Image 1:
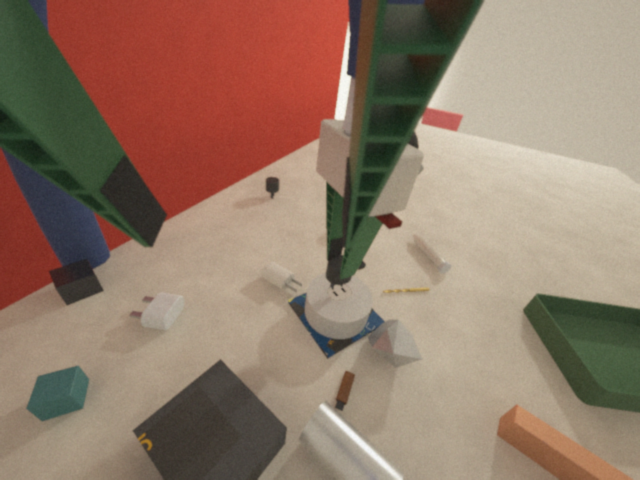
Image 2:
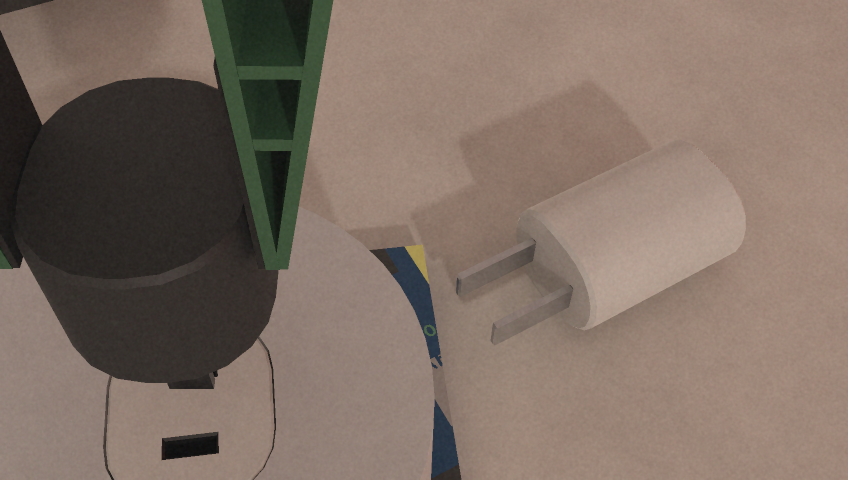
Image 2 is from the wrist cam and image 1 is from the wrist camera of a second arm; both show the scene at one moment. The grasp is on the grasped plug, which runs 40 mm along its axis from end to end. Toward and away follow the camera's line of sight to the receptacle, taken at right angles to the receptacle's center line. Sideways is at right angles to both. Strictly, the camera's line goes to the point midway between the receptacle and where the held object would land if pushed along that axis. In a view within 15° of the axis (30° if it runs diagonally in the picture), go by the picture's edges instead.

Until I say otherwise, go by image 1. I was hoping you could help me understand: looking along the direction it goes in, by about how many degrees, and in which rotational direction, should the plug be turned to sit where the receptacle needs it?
8° counterclockwise
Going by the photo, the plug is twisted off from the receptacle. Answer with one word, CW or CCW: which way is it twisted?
CW
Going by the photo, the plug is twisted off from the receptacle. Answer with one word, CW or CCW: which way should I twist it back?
CCW
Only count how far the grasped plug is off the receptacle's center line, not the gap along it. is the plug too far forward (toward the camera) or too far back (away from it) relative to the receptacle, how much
too far forward, 1.7 mm
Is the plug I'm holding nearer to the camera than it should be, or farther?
It's nearer than it should be.
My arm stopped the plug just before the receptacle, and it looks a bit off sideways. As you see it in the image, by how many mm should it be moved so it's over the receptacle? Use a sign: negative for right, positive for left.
-5.5 mm
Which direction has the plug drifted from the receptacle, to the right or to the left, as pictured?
It has drifted to the left.
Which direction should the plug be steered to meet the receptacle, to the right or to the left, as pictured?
It should be steered to the right.
